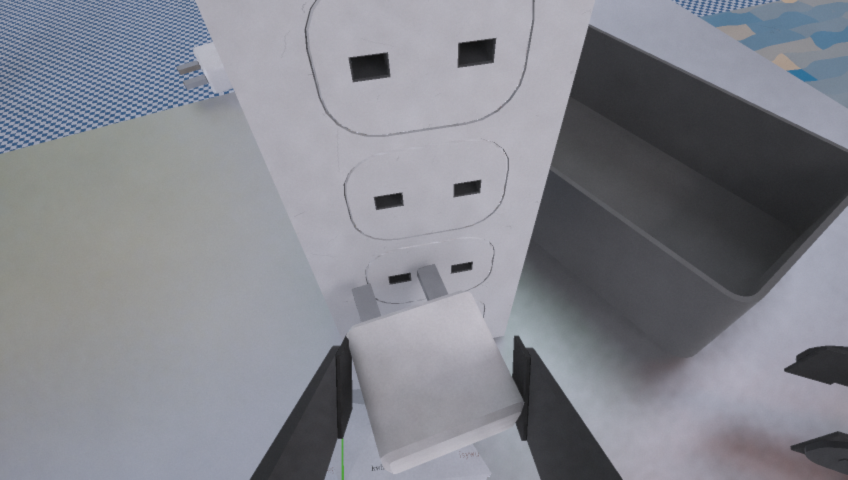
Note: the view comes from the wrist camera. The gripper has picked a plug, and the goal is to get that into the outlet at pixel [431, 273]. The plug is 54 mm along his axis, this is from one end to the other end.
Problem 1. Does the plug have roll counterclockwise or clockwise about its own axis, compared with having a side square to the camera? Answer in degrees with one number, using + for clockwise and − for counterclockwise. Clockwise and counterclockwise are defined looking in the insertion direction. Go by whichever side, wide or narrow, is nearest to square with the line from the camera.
7
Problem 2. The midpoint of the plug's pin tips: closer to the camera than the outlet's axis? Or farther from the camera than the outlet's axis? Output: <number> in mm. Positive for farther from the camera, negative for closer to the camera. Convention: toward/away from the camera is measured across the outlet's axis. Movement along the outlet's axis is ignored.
-8.1
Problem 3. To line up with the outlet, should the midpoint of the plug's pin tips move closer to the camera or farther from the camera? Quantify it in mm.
Farther, 8.1 mm
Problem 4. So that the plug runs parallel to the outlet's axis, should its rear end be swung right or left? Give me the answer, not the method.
Left
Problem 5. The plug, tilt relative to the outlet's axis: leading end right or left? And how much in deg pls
Left, 9°
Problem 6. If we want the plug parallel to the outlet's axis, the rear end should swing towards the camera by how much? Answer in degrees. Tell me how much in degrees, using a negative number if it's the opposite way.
1
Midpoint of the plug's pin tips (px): (393, 278)
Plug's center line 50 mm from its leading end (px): (450, 429)
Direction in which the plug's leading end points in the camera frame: [-0.34, -0.76, 0.56]
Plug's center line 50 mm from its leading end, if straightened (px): (422, 437)
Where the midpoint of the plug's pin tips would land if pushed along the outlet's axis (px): (392, 268)
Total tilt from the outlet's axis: 9°
